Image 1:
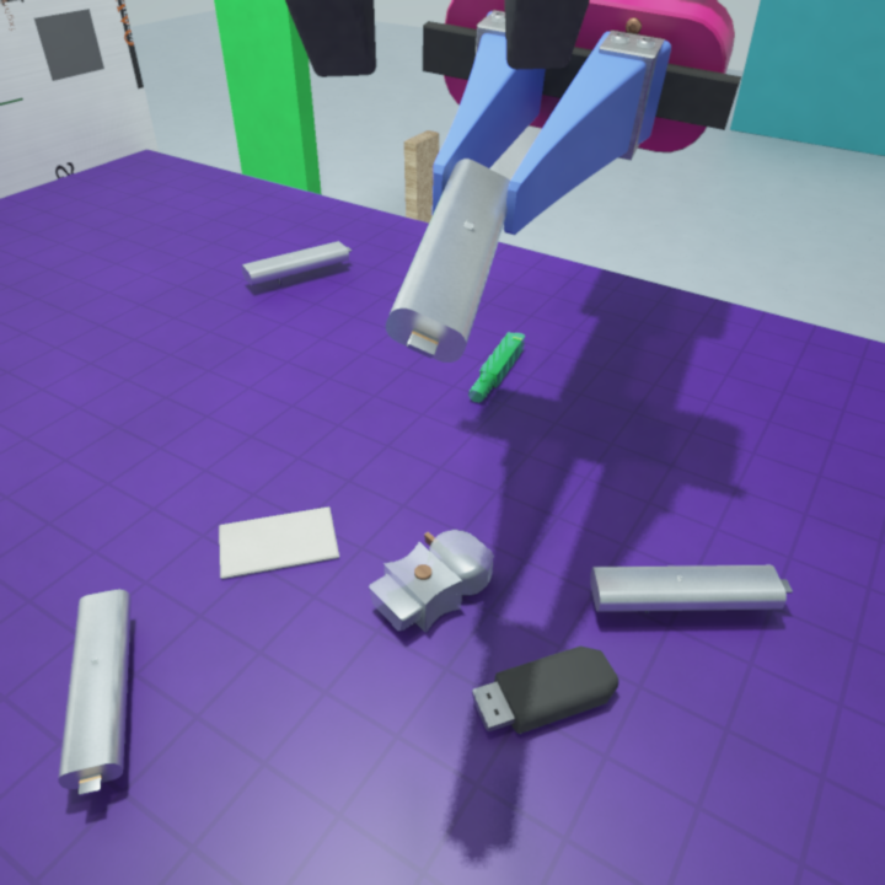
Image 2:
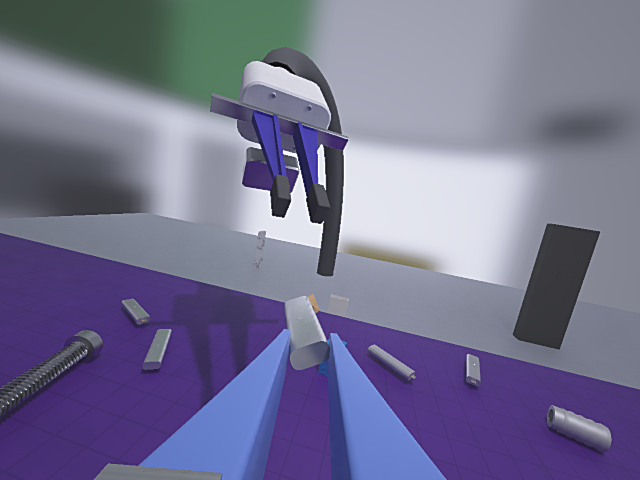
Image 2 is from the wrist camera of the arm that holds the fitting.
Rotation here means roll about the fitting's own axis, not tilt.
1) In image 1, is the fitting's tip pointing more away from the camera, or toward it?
Toward
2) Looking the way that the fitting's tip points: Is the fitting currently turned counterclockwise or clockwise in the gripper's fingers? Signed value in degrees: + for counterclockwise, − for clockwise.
+20
